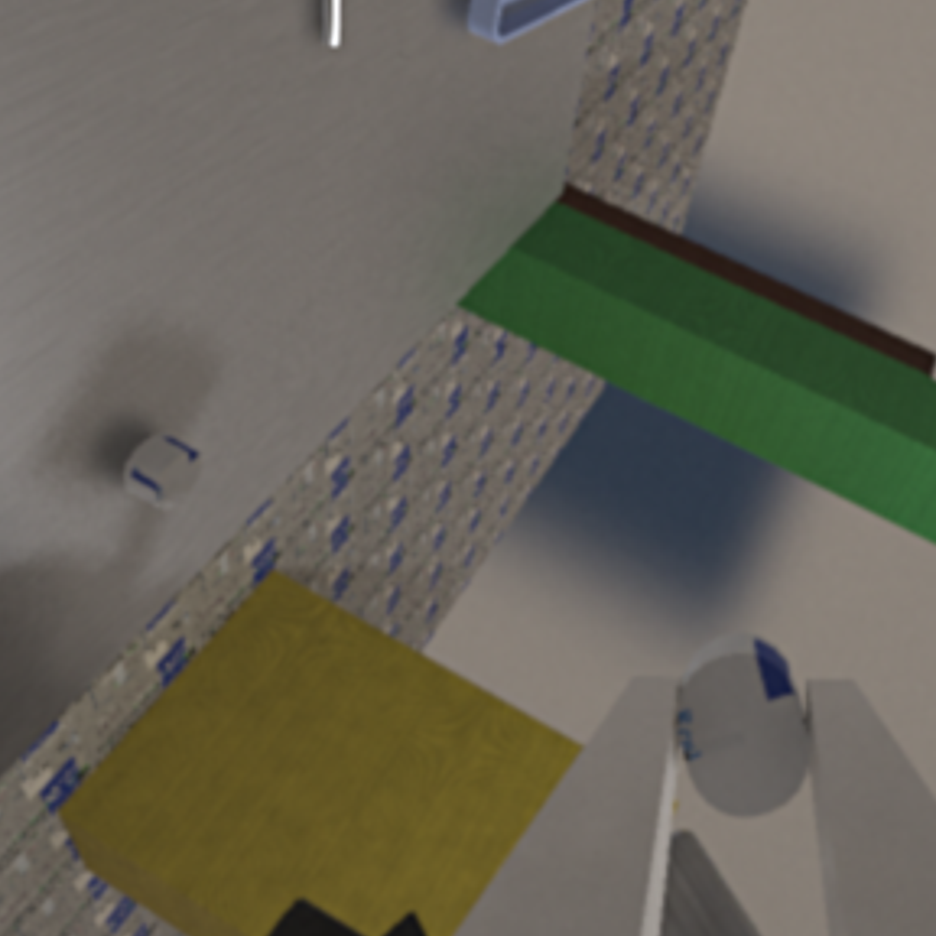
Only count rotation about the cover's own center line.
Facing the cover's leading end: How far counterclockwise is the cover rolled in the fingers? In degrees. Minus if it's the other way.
-16
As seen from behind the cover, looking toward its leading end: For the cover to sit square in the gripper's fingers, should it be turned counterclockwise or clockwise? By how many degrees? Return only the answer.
clockwise, 16 deg
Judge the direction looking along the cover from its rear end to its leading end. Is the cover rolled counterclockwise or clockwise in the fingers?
counterclockwise
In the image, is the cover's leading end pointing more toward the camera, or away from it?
away
